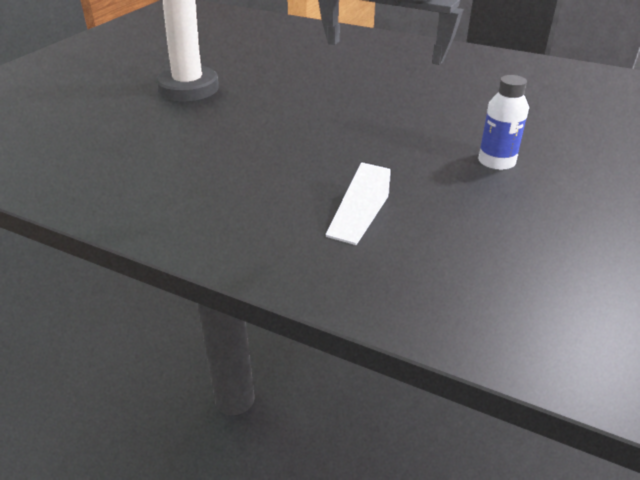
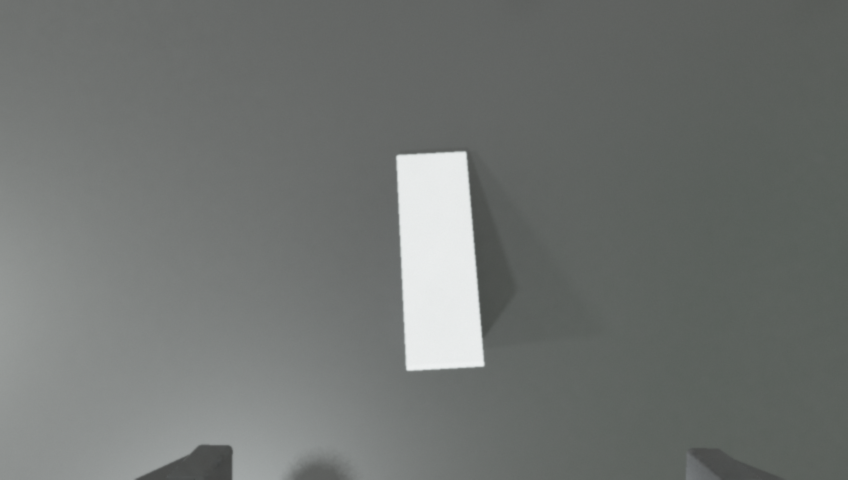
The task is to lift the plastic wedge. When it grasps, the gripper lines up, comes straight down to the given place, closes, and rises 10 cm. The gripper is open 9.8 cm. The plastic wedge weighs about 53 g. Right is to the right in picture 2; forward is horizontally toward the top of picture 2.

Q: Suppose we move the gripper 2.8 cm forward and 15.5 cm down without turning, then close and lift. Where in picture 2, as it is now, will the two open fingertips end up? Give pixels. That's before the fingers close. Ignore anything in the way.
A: (332, 281) and (540, 283)

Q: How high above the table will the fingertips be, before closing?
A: 0.6 cm

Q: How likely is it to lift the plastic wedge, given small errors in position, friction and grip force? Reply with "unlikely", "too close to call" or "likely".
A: likely
